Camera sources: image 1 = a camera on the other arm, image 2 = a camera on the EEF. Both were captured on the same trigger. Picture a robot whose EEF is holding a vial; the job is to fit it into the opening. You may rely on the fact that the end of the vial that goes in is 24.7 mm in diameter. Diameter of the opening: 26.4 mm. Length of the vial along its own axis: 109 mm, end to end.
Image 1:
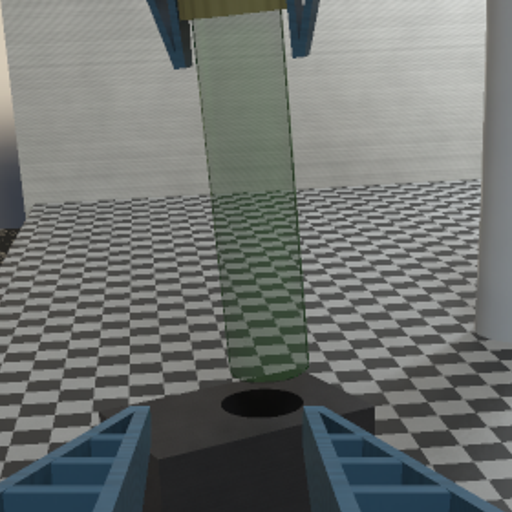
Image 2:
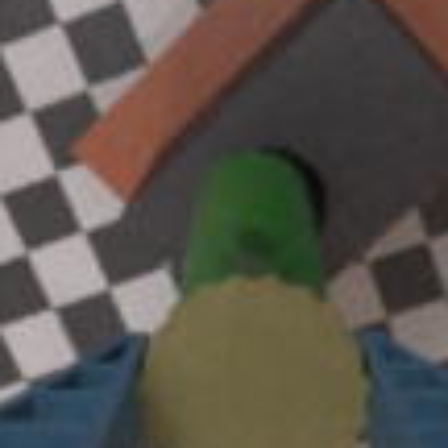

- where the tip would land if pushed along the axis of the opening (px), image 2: (255, 192)
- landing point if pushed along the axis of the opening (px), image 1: (270, 406)
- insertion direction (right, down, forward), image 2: [0.06, -0.40, 0.92]
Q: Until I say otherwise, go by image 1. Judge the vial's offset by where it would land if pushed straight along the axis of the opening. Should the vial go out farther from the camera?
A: Yes
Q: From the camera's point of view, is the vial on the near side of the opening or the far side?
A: The near side.
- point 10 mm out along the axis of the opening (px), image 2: (269, 216)
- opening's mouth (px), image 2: (271, 204)
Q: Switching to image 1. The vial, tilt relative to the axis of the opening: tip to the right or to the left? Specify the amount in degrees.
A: 4° right
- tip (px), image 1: (269, 370)
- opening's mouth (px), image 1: (262, 402)
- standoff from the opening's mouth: 12 mm
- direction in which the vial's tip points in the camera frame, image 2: [0.00, -0.37, 0.93]
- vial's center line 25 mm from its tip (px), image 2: (253, 235)
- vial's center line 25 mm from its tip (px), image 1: (262, 292)
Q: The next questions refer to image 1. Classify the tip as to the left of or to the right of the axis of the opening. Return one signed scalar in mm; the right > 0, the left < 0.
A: 3
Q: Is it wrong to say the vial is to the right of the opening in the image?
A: No
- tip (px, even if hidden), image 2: (253, 206)
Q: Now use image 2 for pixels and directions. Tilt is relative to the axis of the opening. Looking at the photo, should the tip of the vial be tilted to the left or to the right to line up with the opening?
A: To the right.
